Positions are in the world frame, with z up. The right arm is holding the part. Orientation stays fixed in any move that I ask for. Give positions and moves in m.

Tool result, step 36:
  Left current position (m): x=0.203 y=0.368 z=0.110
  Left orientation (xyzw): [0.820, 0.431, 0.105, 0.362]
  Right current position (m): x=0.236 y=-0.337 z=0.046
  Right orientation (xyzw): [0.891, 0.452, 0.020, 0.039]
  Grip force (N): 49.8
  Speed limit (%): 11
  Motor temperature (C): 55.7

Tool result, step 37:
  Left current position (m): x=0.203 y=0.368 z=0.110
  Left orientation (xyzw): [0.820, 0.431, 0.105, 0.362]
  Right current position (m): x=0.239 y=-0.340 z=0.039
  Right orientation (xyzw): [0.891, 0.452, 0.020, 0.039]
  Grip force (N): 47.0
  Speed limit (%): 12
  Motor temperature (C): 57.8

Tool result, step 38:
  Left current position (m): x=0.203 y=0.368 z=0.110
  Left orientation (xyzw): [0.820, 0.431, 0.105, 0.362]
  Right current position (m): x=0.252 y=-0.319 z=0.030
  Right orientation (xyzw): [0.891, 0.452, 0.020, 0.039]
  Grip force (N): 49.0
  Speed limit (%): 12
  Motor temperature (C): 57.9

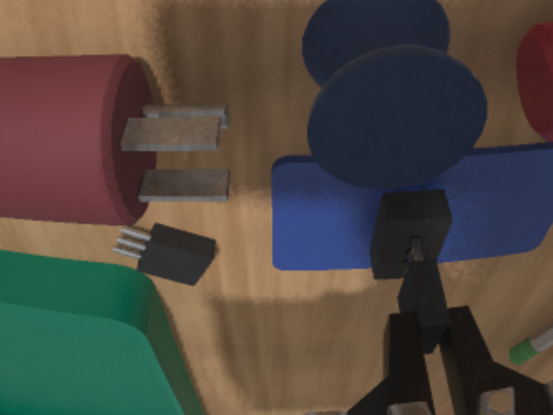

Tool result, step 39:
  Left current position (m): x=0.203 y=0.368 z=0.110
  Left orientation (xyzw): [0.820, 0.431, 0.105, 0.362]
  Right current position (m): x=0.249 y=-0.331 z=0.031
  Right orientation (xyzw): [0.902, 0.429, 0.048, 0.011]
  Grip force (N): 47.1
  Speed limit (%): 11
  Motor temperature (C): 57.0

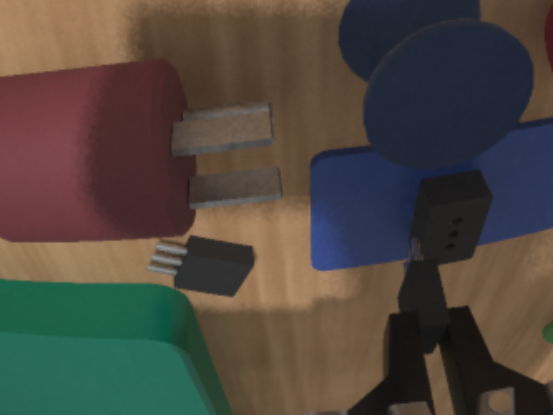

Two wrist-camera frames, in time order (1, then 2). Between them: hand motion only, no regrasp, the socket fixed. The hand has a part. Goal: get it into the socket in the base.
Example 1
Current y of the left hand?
0.368
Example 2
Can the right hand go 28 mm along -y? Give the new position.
x=0.249 y=-0.359 z=0.031
